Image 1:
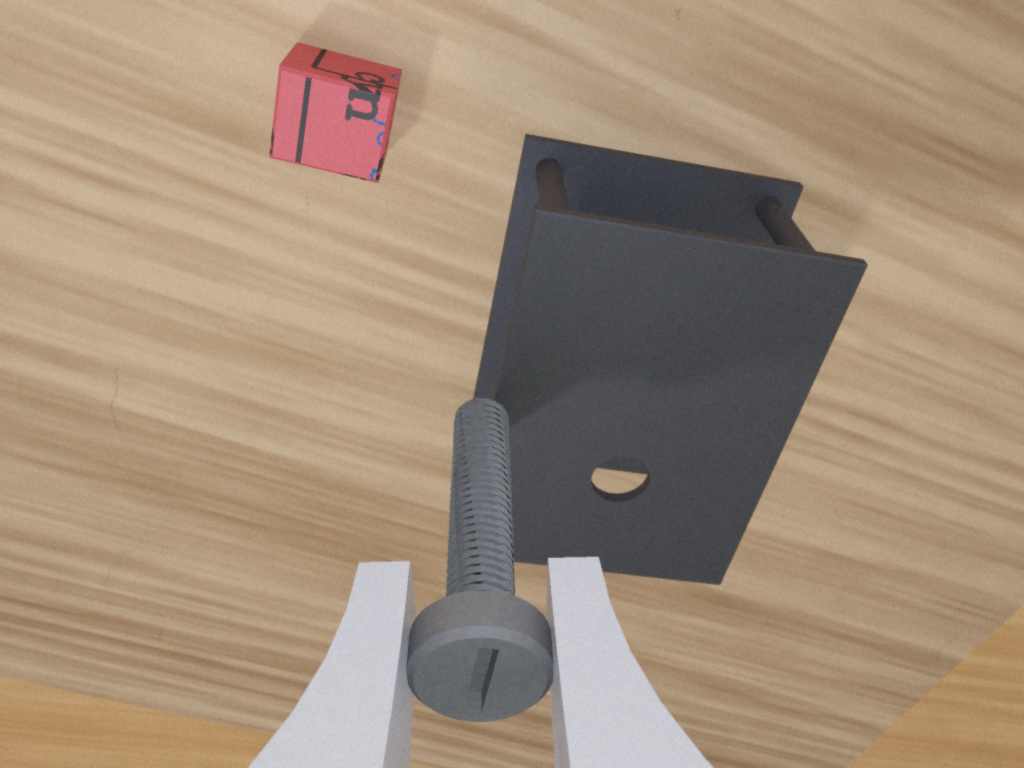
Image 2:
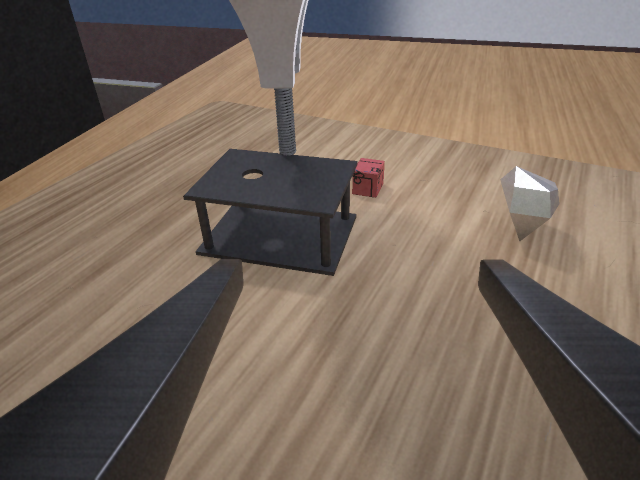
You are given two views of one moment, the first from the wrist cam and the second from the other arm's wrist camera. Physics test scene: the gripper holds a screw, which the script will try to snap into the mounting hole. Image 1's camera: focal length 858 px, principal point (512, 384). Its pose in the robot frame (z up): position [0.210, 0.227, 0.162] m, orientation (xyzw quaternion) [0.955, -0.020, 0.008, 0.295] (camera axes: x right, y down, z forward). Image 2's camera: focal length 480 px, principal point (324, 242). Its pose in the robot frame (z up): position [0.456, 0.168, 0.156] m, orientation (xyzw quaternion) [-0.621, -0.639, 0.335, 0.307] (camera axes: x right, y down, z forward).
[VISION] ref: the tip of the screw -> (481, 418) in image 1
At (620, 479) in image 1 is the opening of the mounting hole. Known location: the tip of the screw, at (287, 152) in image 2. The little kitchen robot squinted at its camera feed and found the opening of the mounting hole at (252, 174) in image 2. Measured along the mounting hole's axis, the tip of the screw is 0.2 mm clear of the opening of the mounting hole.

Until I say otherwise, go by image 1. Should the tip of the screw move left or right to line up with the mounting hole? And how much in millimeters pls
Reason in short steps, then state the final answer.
Tip at (481, 418), mounting hole at (620, 479)
Gap along the axis ≈ 0.2 mm
Pushed straight in, it lands at (481, 418)
Its miss has a component of 132.1 px left
Scale that way ≈ 5.37 px/mm
Offset = 132.1 / 5.37 = 24.6 mm
Final answer: 24.6 mm right
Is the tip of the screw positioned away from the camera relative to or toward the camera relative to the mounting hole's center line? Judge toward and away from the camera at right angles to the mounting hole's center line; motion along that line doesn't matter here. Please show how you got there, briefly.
Image 1: tip at (481, 418), mounting hole at (620, 479)
Image 2: tip at (287, 152), mounting hole at (252, 174)
Let g be the gap along the axis, d the offset away from image 1's camera, and s the offset to the right in image 1
s ≈ -24.6 mm
In image 1 it looks -15.4 mm out along the axis: 0.66 g + 0.74 d + 0.08 s = -15.4
In image 2 it looks 21.3 mm across the axis (right is positive): -0.99 d - 0.14 s = 21.3
Solving: g = -0.1 mm, d = -18.0 mm
Final answer: Toward
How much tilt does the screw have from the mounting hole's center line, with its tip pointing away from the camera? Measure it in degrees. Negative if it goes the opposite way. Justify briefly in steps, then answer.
If it were straight, the screw would be seen about 37° from end-on
It's seen about 37° from end-on
Its rear end leans 37 - 37 = 0°
Final answer: 0
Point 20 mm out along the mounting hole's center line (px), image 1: (636, 555)
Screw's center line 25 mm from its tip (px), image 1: (480, 513)
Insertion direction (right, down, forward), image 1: [-0.03, -0.56, 0.83]
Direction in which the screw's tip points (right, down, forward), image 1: [-0.03, -0.56, 0.83]
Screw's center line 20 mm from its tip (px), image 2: (285, 118)
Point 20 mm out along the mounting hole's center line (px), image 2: (248, 138)
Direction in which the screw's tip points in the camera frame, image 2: [0.02, 0.81, 0.59]
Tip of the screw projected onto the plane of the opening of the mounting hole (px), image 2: (287, 152)
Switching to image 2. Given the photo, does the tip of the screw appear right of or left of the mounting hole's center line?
Right
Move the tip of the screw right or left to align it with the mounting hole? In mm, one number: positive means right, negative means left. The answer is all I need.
-20.3
